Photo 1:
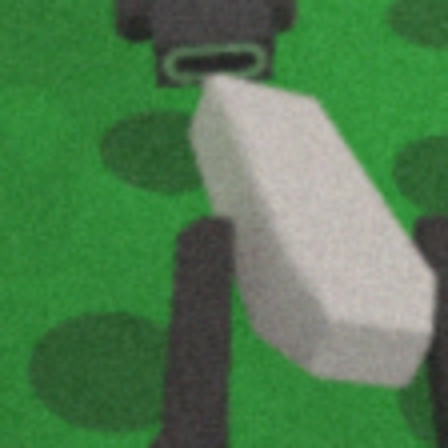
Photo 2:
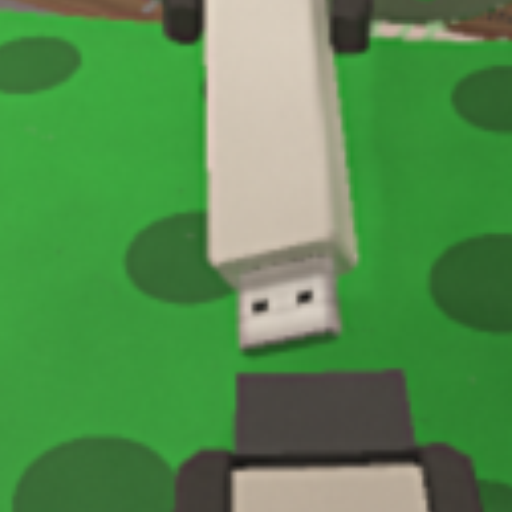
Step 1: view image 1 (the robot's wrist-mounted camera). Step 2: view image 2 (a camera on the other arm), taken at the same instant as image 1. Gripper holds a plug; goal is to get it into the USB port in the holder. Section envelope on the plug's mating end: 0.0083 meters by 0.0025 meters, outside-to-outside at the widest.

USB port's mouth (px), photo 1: (215, 62)
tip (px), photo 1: (241, 91)
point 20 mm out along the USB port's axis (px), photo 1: (241, 206)
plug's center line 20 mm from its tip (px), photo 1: (281, 177)
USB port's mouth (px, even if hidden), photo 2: (318, 401)
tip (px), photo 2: (290, 345)
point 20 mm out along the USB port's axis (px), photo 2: (306, 239)
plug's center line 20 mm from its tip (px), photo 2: (275, 139)
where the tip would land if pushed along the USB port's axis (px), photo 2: (292, 395)
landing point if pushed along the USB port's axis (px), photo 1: (233, 56)

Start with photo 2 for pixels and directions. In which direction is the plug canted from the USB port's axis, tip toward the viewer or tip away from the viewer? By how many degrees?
22 deg away

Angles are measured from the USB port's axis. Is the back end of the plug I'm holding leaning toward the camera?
Yes.

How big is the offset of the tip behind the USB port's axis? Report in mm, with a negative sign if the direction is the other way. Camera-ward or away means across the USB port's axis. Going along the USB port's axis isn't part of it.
-0.9

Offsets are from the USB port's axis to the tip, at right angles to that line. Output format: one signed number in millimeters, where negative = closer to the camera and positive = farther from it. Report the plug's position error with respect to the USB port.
-0.9

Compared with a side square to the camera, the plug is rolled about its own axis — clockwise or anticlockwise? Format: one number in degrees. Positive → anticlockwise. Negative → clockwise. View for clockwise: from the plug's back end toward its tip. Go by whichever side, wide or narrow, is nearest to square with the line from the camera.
-18

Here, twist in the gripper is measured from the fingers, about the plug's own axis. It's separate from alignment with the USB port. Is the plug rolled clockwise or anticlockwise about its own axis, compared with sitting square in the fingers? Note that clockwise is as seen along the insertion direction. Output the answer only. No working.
clockwise

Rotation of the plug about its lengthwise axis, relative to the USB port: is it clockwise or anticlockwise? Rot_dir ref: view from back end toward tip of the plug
clockwise
